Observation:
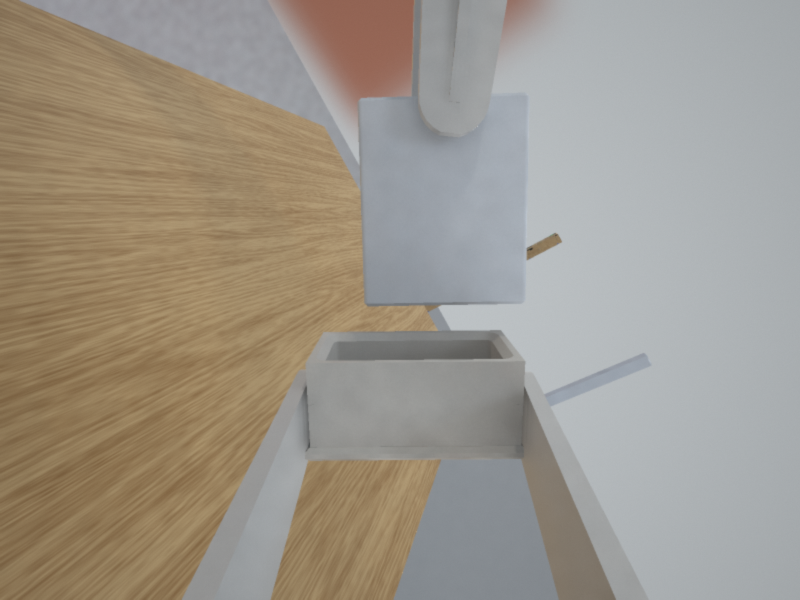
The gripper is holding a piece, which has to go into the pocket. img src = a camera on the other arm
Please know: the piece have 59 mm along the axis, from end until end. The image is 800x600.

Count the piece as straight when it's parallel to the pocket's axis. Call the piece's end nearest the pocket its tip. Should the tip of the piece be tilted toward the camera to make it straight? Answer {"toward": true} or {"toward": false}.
{"toward": false}
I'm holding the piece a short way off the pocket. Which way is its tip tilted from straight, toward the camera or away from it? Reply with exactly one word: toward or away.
toward
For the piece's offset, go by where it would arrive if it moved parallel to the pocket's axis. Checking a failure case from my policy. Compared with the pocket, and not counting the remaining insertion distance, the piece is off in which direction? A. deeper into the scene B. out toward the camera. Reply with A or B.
A
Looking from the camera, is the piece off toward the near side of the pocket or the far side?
Far side
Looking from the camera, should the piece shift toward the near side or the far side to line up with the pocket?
Near side
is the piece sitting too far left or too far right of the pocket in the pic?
too far right
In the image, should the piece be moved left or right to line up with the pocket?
Left
